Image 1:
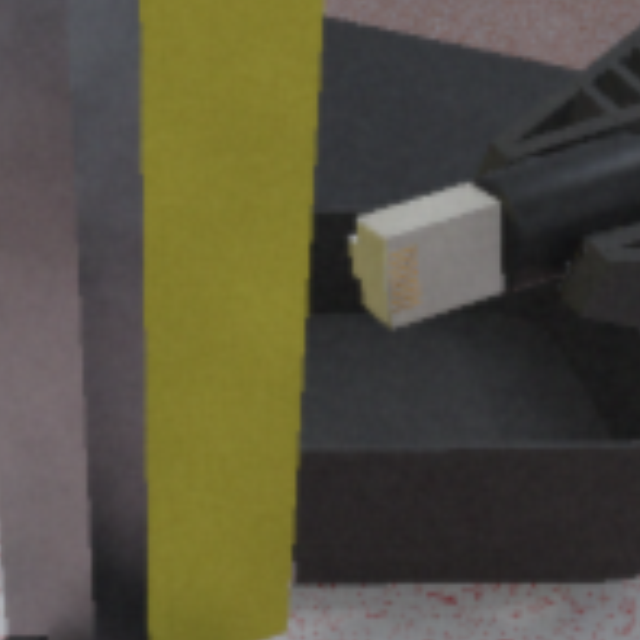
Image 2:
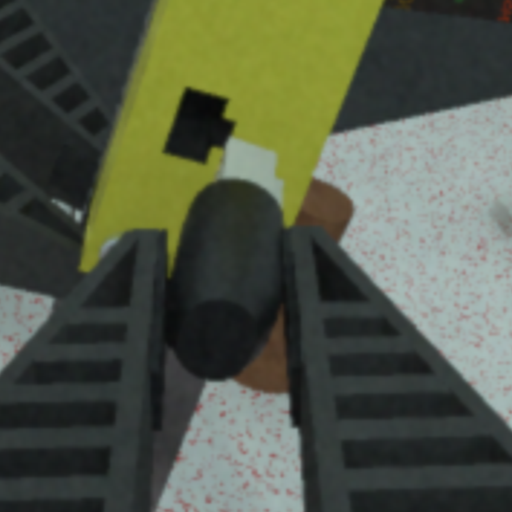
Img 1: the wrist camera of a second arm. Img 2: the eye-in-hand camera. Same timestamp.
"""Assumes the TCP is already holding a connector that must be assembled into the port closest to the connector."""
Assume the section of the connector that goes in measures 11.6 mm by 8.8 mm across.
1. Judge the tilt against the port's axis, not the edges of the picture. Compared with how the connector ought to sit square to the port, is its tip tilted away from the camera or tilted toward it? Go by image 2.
Away from the camera
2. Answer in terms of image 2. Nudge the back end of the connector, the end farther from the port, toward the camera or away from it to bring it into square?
Away from it
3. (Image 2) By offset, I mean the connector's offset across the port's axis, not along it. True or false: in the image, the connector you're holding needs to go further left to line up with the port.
True
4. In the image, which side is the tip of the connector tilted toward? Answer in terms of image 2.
Right
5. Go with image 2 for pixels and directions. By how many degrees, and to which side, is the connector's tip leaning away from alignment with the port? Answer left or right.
3.4 degrees, right
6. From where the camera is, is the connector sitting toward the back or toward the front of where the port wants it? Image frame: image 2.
front
